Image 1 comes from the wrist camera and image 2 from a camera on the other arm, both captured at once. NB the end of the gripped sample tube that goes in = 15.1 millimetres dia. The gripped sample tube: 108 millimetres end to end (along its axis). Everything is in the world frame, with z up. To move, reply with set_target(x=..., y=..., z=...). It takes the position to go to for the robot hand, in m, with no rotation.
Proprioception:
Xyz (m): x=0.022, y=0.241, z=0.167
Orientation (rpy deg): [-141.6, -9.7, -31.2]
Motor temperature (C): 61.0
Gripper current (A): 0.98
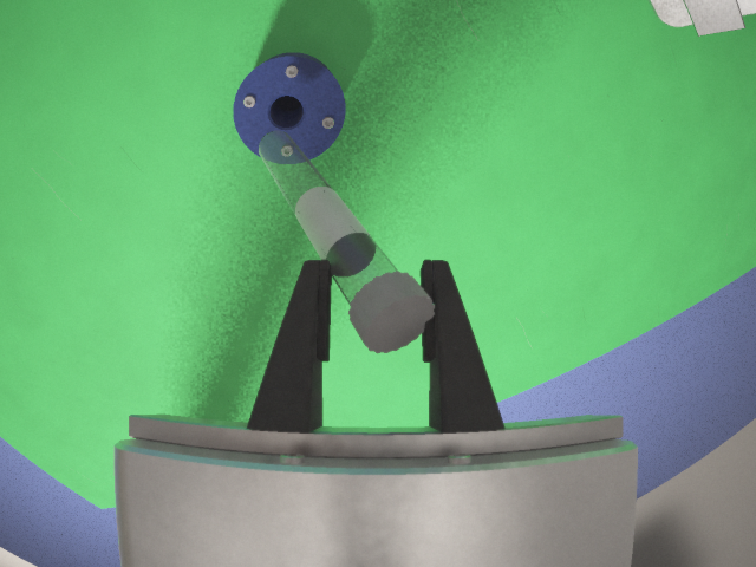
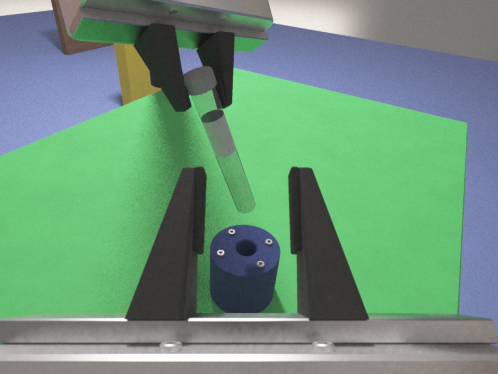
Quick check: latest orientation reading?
[-141.6, -9.7, -31.2]
